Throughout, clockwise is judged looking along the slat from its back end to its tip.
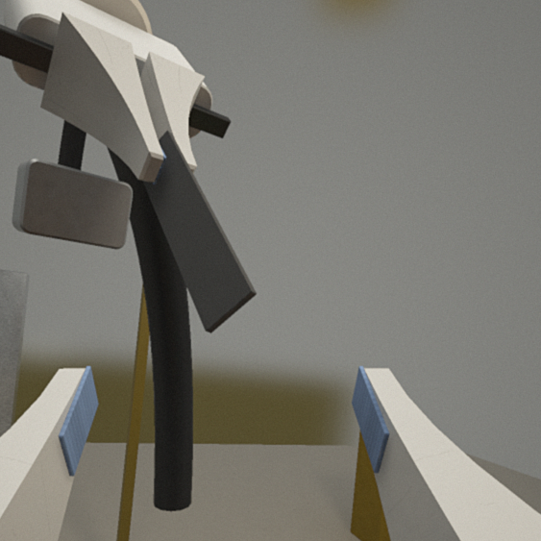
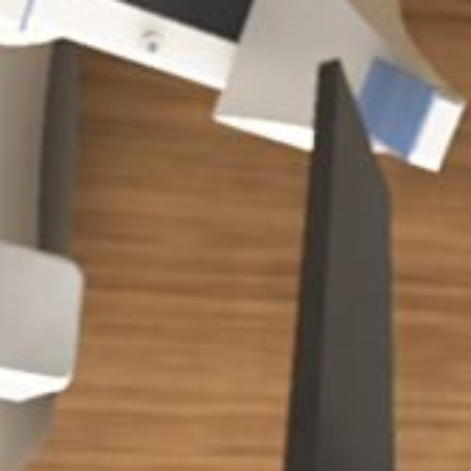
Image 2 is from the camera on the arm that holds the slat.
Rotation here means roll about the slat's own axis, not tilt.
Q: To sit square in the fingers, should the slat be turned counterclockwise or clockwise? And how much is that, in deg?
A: 20 deg clockwise
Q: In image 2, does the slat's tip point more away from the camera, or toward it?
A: away
